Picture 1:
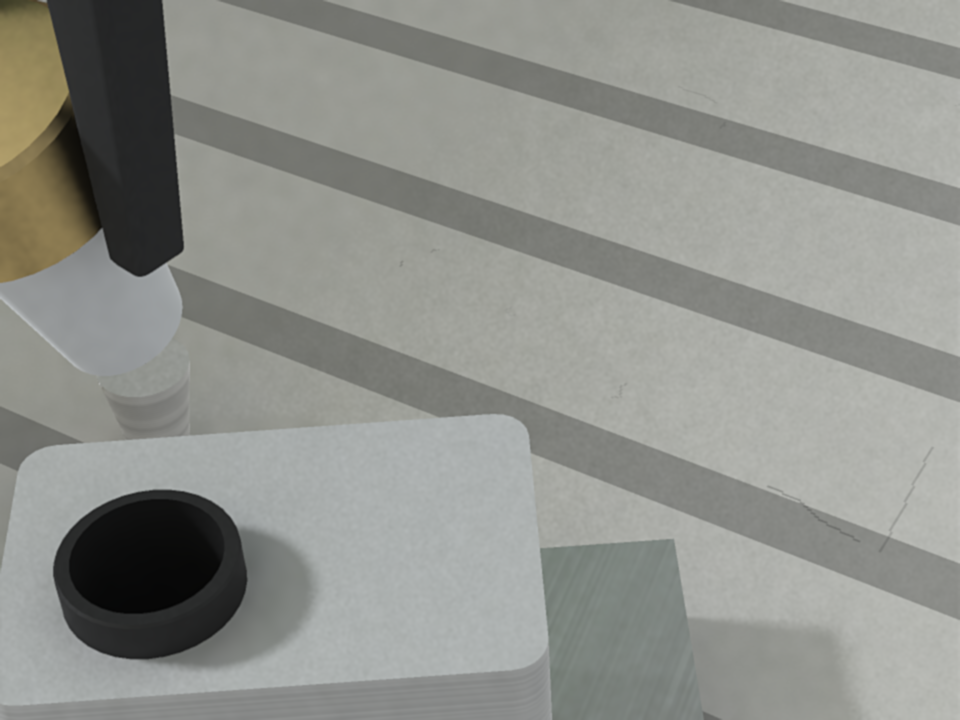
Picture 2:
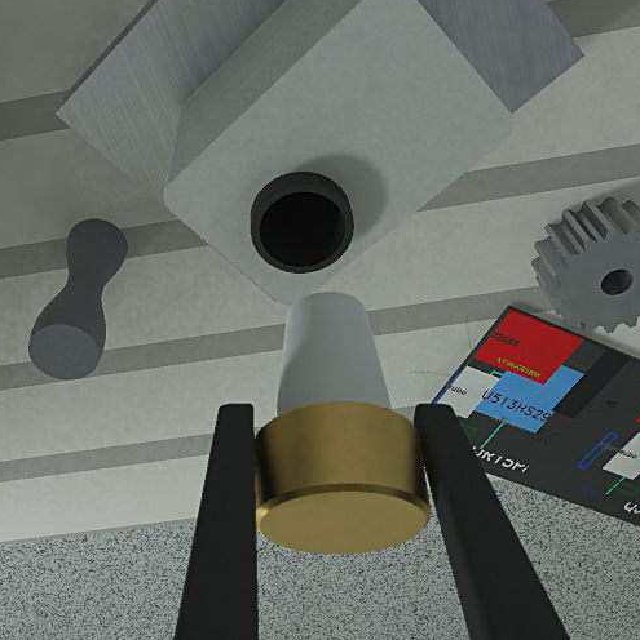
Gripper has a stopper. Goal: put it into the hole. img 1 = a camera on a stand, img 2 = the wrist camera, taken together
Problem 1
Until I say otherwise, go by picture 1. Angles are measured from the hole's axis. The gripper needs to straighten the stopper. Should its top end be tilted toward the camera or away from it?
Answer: away
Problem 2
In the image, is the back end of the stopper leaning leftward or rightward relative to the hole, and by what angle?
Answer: Leftward, 16°
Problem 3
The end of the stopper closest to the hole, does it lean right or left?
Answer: It leans right.
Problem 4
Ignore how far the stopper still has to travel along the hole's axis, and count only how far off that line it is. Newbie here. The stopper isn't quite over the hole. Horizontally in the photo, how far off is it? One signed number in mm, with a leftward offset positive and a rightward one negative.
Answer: -4 mm
